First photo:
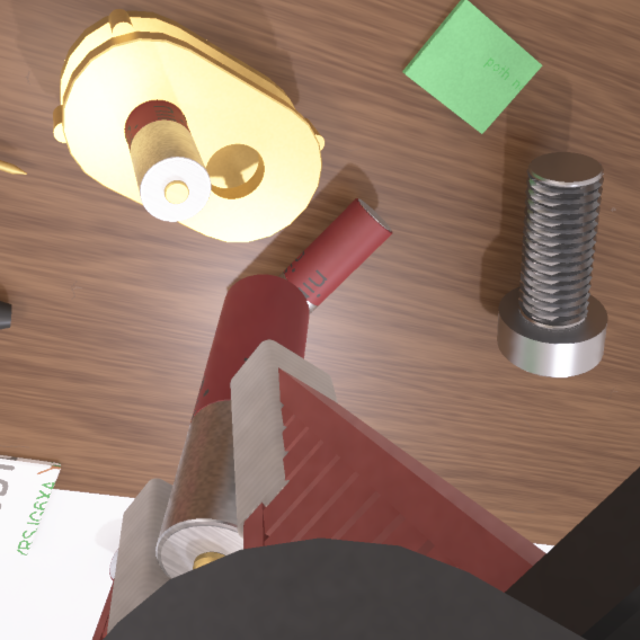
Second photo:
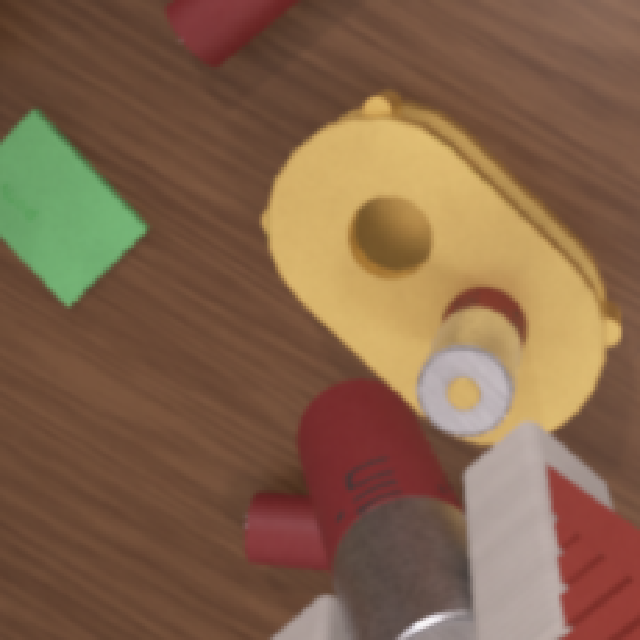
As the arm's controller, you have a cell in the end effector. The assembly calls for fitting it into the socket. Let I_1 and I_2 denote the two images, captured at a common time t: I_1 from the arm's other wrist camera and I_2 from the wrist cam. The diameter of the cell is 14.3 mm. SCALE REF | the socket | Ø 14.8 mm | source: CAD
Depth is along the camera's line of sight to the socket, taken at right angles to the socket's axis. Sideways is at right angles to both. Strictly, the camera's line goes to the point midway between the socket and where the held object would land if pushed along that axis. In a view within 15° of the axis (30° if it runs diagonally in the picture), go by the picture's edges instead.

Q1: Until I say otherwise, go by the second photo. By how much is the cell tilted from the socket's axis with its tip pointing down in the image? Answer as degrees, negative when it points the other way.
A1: -2
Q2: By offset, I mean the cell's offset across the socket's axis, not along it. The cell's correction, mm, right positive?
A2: -7.5 mm
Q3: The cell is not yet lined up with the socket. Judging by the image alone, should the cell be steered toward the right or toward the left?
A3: Toward the left
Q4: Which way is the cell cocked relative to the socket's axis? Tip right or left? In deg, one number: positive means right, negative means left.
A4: -20
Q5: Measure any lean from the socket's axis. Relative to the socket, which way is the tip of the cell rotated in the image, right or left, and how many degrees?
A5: Left, 20 degrees
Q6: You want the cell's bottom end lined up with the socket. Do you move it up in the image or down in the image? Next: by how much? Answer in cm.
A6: up, 0.82 cm
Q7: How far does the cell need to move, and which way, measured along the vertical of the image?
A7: 8.2 mm toward the top
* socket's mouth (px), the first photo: [234, 172]
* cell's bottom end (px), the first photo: [266, 308]
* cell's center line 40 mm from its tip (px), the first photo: [229, 496]
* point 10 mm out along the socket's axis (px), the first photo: [243, 190]
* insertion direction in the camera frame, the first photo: [-0.18, -0.48, 0.86]
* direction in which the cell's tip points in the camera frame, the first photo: [0.17, -0.50, 0.85]
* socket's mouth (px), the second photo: [390, 237]
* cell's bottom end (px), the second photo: [356, 434]
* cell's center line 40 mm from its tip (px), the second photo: [430, 623]
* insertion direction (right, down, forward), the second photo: [0.15, -0.23, 0.96]
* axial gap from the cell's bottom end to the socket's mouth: 6.70 cm
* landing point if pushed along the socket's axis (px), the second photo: [433, 286]
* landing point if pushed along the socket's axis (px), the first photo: [198, 148]
